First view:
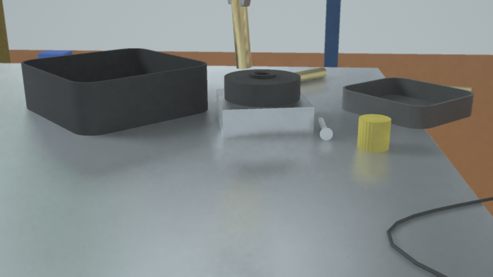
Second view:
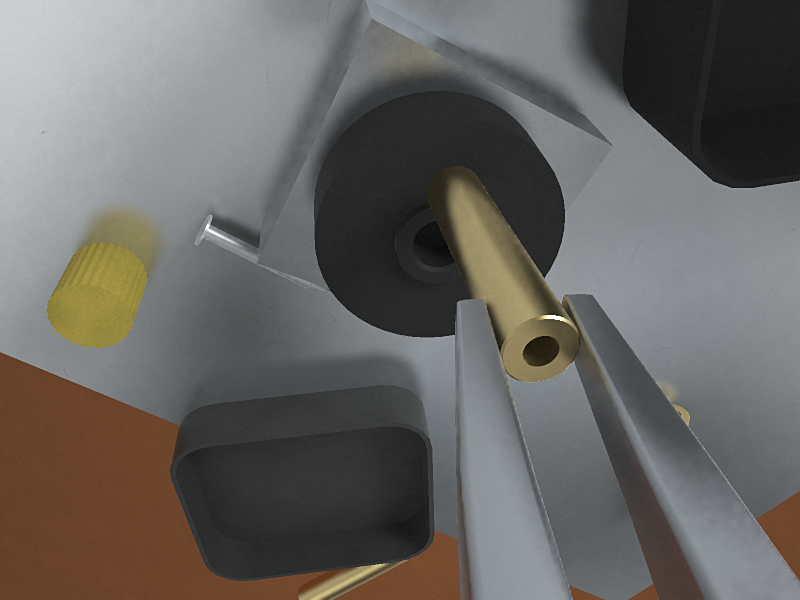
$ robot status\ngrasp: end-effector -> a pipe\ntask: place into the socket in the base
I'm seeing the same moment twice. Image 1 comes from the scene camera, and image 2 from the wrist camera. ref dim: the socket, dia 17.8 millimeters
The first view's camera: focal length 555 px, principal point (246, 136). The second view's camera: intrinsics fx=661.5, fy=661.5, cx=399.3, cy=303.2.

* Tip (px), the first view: (244, 67)
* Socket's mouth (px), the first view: (262, 73)
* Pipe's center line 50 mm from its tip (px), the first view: (240, 18)
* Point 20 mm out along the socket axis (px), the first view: (263, 54)
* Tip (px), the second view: (454, 192)
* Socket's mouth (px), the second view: (441, 246)
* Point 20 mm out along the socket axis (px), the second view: (451, 281)
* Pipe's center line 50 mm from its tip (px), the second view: (501, 279)
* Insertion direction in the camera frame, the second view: [-0.11, -0.59, 0.80]
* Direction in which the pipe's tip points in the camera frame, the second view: [-0.15, -0.54, 0.83]
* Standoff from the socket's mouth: 9 mm
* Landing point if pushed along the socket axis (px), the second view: (449, 179)
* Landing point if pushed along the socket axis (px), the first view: (244, 75)

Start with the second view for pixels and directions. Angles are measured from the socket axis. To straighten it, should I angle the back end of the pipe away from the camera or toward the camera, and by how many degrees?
Away from the camera, 2.6 degrees

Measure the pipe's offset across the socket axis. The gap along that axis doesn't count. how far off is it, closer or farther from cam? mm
closer, 21 mm

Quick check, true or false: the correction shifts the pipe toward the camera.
False

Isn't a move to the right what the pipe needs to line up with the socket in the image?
No

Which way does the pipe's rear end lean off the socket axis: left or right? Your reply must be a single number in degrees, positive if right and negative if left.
3.2

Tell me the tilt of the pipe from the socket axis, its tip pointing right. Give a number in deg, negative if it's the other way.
-3.2
